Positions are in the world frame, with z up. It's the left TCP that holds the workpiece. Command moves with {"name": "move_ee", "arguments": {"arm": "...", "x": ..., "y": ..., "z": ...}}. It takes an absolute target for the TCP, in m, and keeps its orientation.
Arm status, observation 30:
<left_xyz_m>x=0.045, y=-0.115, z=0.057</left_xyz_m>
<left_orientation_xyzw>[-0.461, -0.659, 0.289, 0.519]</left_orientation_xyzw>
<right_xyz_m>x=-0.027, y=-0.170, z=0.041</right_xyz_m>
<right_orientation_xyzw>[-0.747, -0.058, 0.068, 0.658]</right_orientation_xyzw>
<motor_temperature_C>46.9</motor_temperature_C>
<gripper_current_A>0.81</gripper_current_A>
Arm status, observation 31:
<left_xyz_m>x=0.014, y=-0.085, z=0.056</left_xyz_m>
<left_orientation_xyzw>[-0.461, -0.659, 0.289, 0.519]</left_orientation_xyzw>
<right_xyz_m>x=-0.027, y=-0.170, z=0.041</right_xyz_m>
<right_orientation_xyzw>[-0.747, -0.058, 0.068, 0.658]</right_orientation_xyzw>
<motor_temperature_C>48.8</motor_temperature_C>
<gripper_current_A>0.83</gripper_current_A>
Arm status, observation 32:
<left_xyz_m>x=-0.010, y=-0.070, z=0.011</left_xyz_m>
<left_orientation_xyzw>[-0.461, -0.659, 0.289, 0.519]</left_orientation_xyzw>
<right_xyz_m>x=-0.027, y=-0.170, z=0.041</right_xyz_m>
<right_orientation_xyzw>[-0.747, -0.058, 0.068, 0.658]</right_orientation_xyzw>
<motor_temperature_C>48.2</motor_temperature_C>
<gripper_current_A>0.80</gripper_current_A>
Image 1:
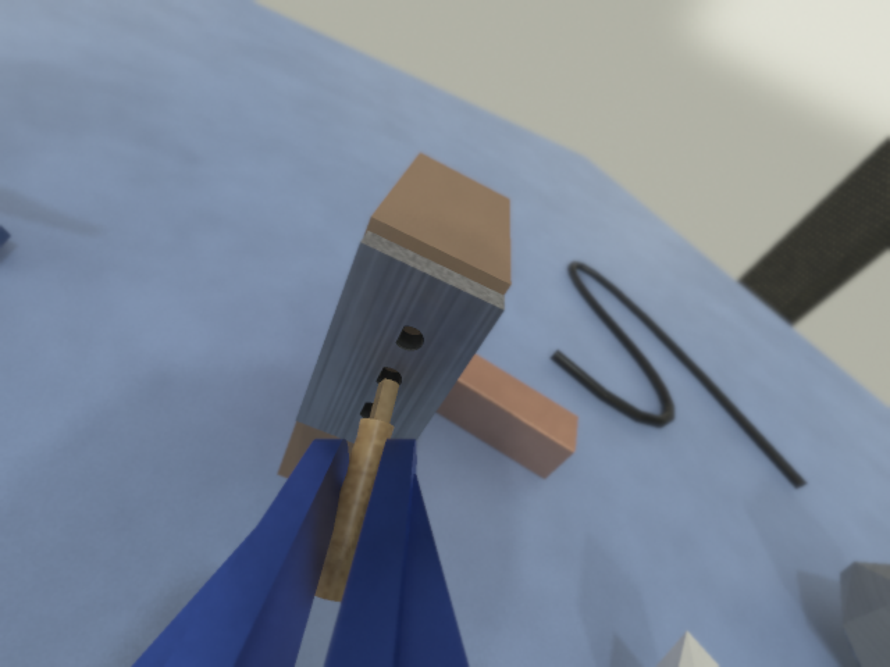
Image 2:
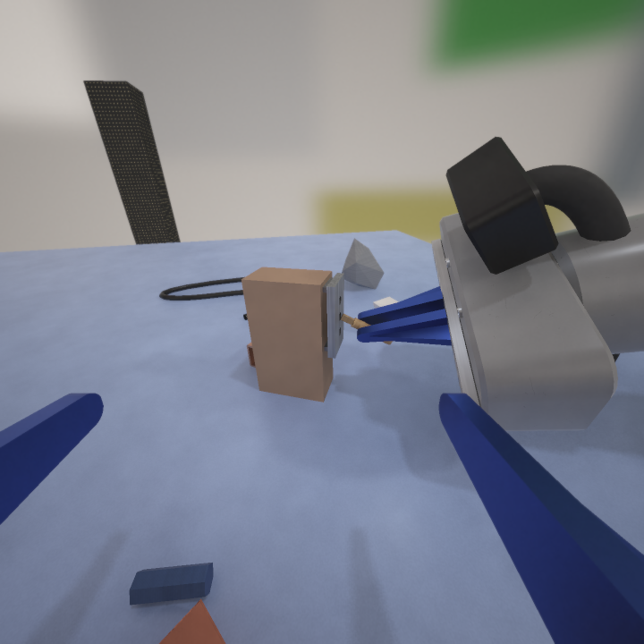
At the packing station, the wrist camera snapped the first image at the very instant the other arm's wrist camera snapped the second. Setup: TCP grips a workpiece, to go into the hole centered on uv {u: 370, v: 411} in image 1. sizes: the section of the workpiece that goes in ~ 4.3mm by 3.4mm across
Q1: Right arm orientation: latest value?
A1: [-0.747, -0.058, 0.068, 0.658]

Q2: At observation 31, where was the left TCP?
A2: x=0.014, y=-0.085, z=0.056
